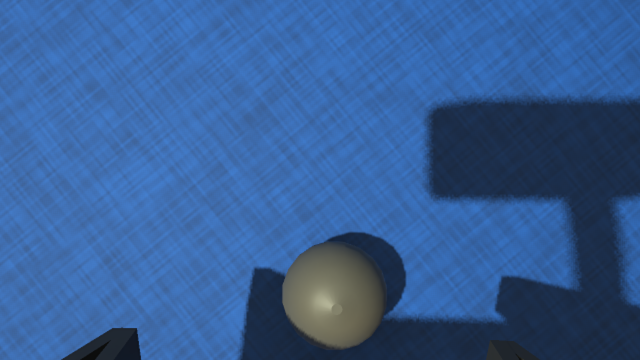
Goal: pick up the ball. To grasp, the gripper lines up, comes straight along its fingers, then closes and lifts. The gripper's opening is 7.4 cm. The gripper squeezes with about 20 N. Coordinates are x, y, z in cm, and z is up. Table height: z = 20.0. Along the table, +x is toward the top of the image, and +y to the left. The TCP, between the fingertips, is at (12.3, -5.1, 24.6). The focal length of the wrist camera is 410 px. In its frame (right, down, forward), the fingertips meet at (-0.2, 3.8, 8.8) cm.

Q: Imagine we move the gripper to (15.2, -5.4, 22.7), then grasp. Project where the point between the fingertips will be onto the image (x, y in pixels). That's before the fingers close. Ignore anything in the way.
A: (324, 216)

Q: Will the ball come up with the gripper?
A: No.
